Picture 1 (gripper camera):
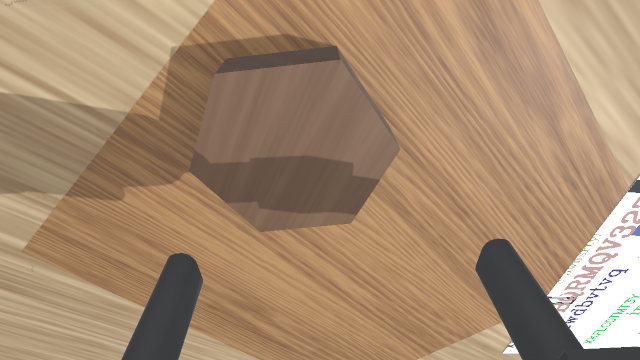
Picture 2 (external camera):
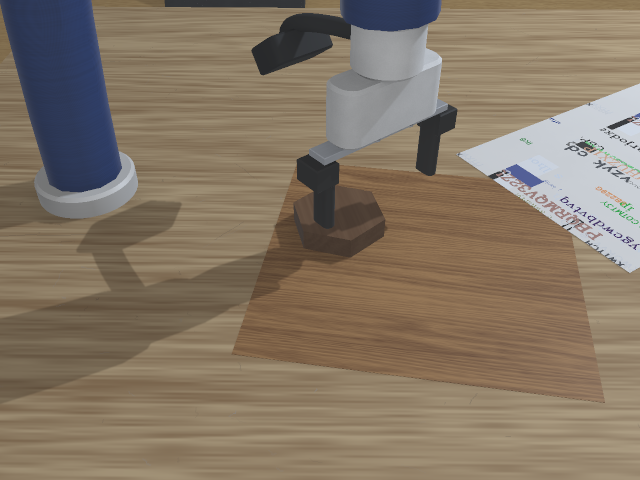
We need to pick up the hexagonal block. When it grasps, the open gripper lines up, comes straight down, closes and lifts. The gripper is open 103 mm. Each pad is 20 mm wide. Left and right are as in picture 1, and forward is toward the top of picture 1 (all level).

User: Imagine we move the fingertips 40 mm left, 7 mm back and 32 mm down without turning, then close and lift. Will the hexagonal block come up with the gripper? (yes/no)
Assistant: no

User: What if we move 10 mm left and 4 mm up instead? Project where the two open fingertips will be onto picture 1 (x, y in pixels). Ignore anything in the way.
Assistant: (169, 276) and (452, 263)

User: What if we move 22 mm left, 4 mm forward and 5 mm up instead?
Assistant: (132, 271) and (425, 258)
